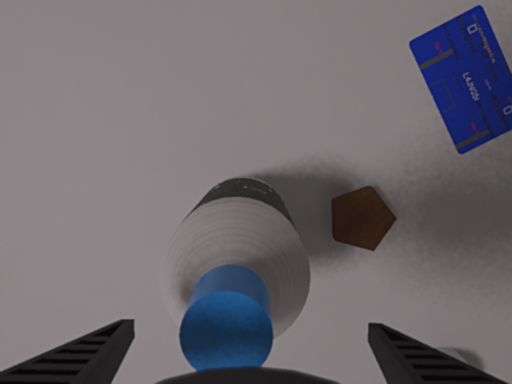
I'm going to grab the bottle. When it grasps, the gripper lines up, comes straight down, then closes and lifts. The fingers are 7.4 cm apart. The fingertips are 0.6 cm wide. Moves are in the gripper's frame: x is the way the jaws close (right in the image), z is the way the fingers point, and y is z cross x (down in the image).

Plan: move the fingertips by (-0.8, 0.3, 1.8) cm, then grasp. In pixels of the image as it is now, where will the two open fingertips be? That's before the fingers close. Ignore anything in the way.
(126, 313) and (332, 317)

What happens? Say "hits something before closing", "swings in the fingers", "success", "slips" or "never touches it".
success

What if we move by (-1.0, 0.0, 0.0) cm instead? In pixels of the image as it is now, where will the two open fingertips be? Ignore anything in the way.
(101, 327) and (334, 331)

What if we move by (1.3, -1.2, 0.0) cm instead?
(176, 292) and (412, 295)

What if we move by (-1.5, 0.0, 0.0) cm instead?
(86, 327) and (319, 331)

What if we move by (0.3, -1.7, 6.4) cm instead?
(177, 232) and (338, 234)

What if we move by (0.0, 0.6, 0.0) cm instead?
(135, 346) and (366, 349)

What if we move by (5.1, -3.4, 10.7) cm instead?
(278, 186) and (411, 188)

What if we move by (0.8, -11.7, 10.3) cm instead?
(201, 26) and (343, 29)
